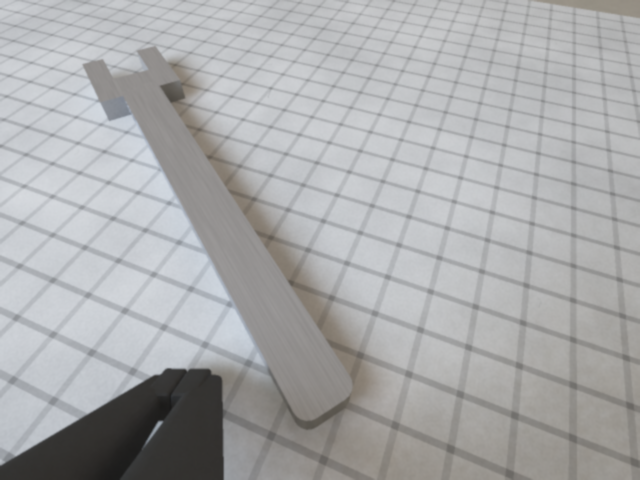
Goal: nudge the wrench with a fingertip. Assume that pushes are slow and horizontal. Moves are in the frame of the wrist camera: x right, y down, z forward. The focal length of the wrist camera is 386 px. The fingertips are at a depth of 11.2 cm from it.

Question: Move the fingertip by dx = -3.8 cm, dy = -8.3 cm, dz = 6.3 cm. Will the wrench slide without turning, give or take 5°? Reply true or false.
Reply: true

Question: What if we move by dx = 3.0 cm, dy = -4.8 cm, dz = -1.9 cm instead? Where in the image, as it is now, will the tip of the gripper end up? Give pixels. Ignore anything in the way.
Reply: (288, 207)
